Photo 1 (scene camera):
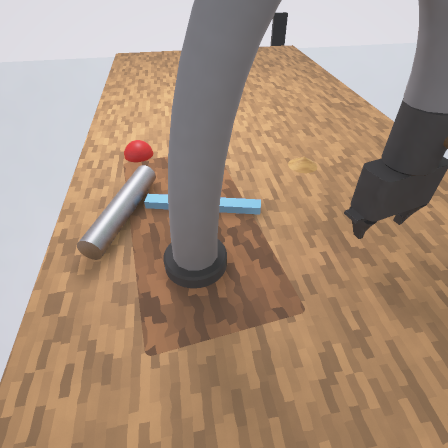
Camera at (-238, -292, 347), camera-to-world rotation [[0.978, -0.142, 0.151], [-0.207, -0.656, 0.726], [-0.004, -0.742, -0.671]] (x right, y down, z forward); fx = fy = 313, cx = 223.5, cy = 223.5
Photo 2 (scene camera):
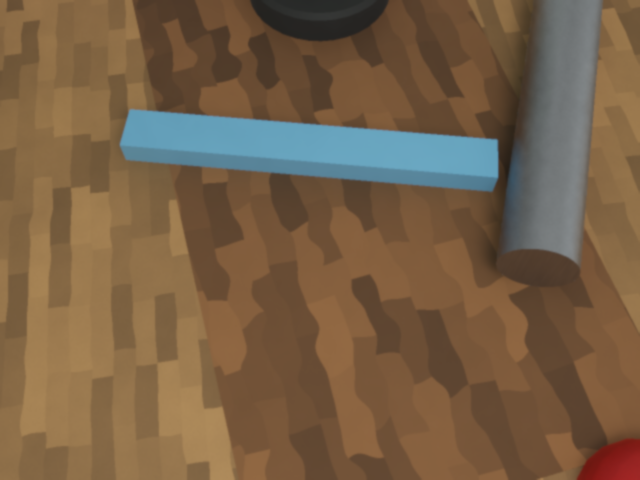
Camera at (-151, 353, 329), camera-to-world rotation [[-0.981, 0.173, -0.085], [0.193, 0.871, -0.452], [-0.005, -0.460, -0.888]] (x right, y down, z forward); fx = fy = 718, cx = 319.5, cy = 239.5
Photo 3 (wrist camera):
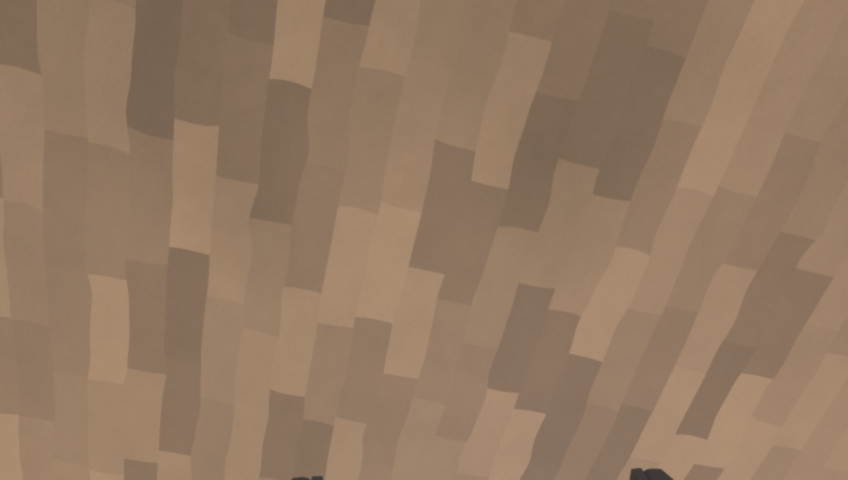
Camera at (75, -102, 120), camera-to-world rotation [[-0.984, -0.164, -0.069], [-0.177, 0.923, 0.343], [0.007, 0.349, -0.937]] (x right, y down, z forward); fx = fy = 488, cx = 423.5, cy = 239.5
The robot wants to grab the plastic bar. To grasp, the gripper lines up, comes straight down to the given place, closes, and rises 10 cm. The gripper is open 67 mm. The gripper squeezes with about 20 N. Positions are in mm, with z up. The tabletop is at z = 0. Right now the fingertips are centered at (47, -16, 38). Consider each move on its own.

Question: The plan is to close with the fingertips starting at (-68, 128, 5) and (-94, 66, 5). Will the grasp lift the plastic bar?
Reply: No.

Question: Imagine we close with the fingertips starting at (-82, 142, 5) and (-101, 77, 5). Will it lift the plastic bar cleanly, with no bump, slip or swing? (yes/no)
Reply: yes

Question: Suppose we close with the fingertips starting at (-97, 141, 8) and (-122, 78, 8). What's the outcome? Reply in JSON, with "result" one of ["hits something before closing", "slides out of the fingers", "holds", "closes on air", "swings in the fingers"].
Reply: {"result": "holds"}

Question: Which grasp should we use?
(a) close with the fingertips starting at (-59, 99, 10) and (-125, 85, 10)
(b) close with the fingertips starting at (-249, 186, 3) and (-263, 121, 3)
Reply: (b)

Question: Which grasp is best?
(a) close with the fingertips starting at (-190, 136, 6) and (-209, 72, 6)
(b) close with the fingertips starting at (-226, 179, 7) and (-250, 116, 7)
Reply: (b)

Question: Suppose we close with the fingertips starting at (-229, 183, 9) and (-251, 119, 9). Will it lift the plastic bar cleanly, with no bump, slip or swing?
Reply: Yes.
